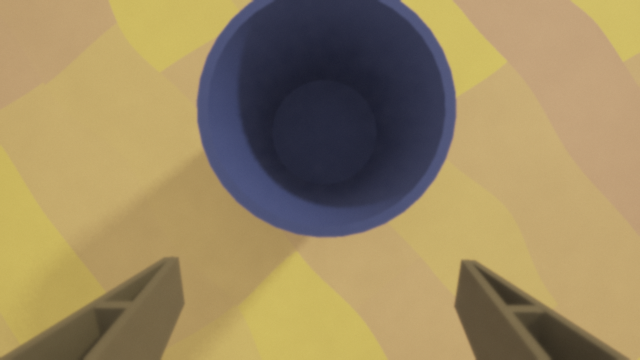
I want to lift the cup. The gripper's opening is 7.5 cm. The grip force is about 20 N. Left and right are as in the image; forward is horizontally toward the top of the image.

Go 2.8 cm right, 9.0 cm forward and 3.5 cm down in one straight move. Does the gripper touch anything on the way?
Yes.
